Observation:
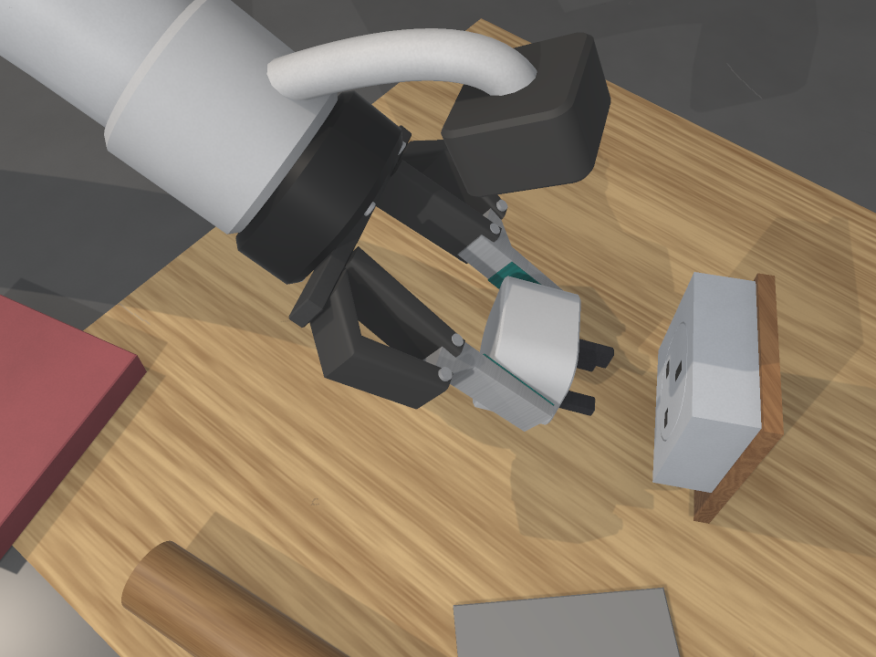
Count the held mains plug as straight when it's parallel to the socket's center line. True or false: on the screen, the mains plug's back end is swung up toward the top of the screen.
True
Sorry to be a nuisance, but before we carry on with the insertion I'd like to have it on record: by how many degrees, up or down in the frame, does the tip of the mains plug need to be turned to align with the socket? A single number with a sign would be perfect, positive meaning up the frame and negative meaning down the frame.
+5°
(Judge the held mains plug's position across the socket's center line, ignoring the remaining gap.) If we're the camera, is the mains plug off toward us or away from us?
away from us
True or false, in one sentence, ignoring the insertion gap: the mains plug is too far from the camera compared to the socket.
True, it is too far from the camera.
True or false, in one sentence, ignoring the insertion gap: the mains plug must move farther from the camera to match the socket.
False, it must not move farther from the camera.
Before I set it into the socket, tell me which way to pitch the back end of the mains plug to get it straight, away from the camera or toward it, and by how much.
Away from the camera by 9°
